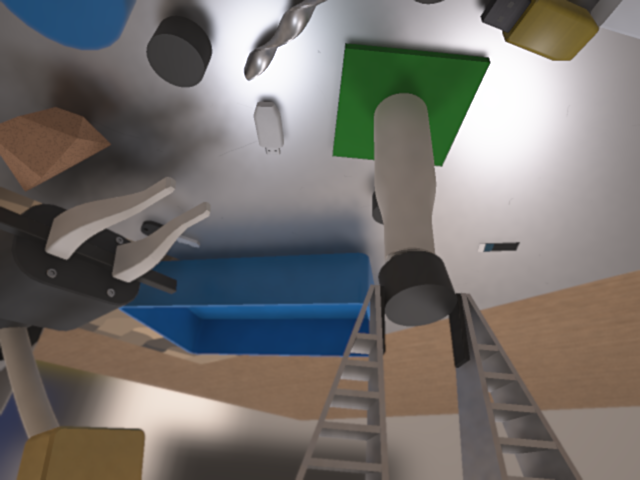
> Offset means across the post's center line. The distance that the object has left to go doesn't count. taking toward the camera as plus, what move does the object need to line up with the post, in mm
-2 mm
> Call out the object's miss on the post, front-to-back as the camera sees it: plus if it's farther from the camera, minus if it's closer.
-2 mm
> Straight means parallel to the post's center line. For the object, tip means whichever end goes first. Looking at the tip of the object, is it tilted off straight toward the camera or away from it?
Away
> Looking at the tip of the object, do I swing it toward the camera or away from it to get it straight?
Toward
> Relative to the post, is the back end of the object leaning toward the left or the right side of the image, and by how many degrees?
Toward the right side, 9 degrees
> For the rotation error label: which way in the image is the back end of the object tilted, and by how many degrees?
Right, 9°
